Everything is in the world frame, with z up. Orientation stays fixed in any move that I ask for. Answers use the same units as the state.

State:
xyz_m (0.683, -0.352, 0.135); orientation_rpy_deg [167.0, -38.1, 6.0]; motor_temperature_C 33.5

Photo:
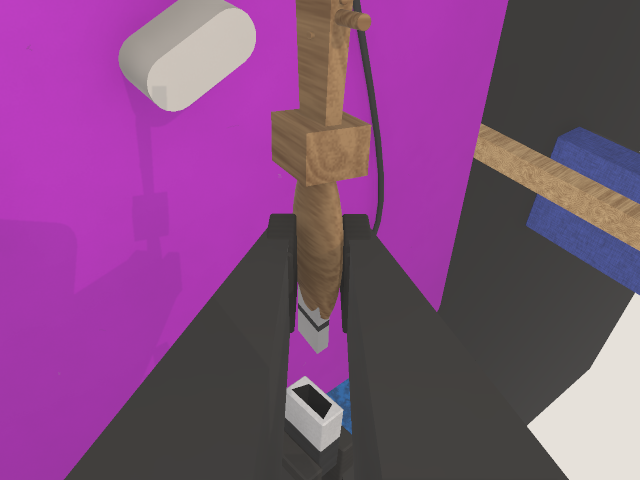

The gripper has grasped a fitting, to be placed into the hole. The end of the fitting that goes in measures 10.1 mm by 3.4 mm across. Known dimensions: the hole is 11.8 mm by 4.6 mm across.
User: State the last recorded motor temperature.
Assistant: 33.5 C

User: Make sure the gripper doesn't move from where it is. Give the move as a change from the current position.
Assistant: (0.000, 0.000, 0.000)
